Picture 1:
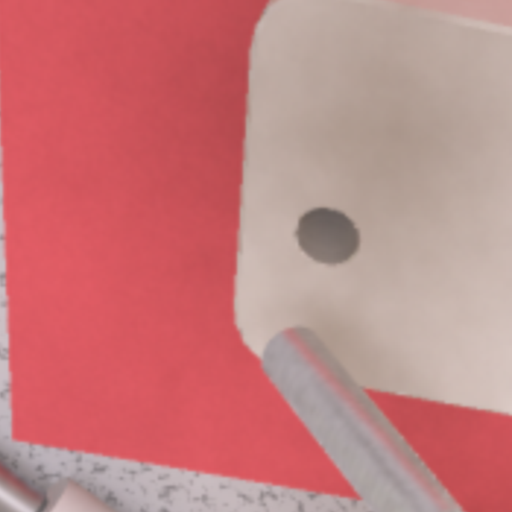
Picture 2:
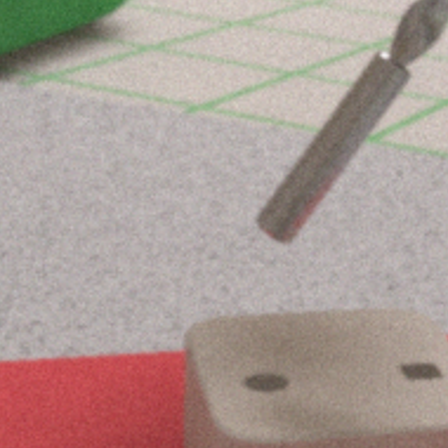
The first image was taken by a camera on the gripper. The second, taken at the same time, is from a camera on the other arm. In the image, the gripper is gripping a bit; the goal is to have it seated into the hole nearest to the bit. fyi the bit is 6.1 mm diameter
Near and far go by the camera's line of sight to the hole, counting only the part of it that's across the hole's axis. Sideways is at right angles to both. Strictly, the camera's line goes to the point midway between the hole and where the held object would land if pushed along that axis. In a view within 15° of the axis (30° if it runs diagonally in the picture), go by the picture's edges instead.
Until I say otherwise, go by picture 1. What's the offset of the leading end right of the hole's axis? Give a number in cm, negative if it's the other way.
0.00
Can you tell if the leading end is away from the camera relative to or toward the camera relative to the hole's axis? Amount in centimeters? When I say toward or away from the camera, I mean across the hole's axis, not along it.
0.00 cm
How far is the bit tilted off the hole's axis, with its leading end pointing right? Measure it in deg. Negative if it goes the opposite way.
-33
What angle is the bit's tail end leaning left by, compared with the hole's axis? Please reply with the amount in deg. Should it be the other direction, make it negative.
-33
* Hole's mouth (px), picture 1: [326, 237]
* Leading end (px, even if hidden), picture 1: [288, 351]
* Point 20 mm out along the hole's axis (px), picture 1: [294, 334]
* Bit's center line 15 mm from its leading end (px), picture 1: [360, 440]
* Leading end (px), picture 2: [270, 233]
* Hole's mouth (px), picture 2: [265, 381]
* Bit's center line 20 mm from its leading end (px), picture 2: [353, 119]
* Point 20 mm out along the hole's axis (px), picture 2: [270, 253]
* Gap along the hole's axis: 2.30 cm
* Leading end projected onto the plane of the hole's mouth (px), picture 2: [265, 381]
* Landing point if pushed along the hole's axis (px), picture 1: [326, 237]
